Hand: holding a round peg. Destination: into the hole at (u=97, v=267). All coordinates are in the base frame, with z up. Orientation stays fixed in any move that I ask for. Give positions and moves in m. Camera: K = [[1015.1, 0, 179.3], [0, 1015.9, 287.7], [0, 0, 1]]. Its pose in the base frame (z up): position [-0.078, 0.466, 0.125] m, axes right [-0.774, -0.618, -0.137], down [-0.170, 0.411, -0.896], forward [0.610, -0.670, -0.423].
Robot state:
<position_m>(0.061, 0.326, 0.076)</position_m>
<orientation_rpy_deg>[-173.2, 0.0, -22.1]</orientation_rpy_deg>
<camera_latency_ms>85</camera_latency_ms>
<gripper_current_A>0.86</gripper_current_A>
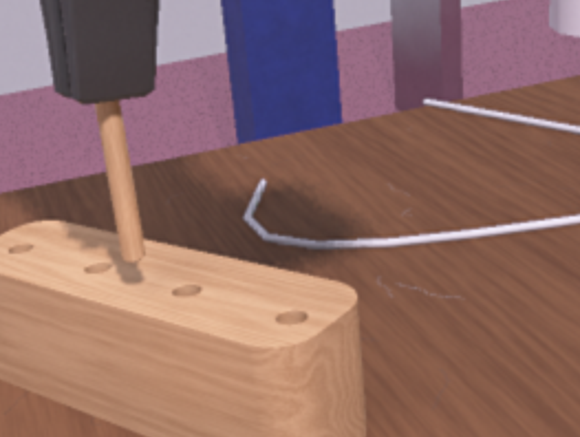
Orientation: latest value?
[-173.2, 0.0, -22.1]
